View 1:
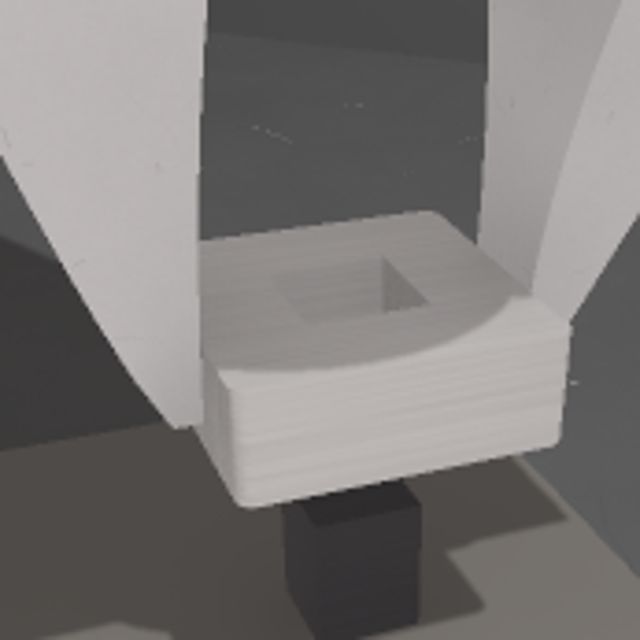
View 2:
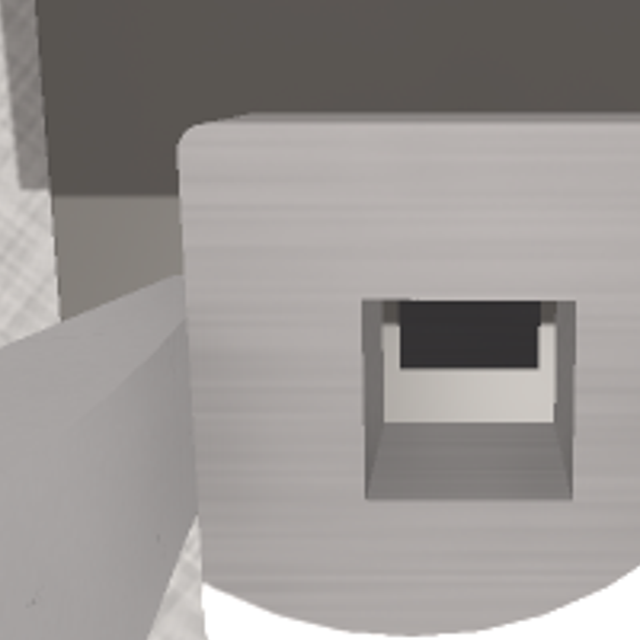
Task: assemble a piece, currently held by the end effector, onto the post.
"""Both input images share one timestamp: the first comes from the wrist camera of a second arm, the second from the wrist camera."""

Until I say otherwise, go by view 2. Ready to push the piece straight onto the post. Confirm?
Yes. It's lined up and straight, so guide it straight on.
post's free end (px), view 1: (349, 488)
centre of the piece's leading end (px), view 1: (348, 397)
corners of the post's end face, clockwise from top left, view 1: (279, 471), (380, 451), (422, 505), (315, 528)
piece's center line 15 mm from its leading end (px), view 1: (346, 306)
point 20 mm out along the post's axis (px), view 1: (347, 376)
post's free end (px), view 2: (469, 302)
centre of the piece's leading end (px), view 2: (469, 341)
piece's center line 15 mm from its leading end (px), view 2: (468, 390)
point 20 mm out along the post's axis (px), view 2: (469, 350)
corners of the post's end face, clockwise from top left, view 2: (397, 232), (541, 232), (539, 370), (399, 370)
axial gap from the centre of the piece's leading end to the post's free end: 16.5 mm
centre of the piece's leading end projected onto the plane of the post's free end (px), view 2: (469, 303)
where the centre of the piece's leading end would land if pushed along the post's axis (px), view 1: (349, 488)
